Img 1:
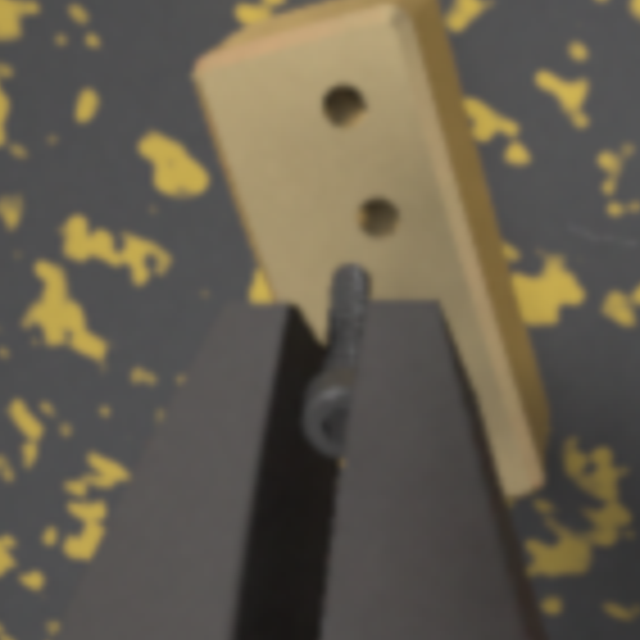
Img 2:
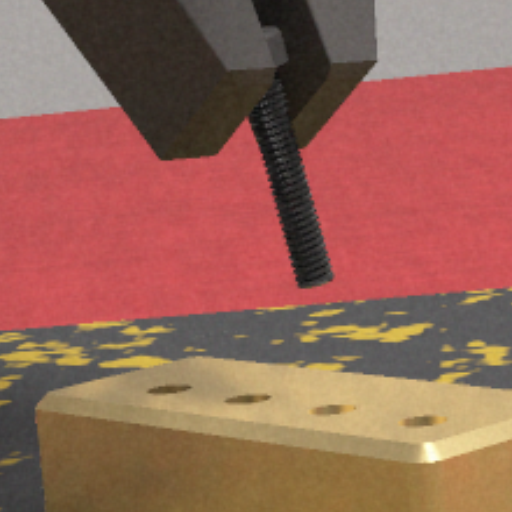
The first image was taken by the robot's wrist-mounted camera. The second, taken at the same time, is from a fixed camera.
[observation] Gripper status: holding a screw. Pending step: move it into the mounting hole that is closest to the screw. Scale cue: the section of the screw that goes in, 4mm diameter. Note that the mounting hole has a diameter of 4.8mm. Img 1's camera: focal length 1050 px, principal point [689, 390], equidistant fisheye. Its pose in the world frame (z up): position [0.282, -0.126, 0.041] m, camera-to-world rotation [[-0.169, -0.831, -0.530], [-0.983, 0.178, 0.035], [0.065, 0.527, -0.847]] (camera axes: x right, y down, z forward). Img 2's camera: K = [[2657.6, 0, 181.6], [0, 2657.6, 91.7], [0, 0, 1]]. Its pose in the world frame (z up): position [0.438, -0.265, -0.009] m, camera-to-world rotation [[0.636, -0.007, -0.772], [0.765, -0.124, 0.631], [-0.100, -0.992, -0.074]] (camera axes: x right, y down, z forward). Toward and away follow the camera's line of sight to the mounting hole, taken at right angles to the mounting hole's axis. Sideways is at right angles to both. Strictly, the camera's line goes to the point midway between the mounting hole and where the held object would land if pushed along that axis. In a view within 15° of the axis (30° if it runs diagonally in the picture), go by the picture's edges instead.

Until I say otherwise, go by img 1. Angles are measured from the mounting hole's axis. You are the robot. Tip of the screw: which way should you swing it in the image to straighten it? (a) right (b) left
a
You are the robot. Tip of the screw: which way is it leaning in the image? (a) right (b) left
b
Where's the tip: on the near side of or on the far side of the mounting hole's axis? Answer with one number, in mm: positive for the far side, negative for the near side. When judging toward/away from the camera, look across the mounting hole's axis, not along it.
+1
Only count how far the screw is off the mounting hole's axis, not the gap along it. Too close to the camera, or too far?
Too far.
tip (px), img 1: [351, 280]
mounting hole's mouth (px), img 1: [378, 218]
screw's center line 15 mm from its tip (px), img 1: [346, 357]
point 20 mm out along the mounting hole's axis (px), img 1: [334, 305]
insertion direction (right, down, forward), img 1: [-0.07, -0.53, 0.85]
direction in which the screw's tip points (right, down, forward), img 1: [-0.26, -0.51, 0.82]
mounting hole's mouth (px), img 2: [332, 409]
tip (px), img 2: [315, 282]
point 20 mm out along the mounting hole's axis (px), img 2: [312, 208]
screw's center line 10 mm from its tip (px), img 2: [289, 186]
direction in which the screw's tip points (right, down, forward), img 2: [0.26, 0.95, 0.17]
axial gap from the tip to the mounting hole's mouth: 13 mm
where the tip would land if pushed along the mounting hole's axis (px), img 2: [328, 407]
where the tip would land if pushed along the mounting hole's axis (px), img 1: [376, 228]
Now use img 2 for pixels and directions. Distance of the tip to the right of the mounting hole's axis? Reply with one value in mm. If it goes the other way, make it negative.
0
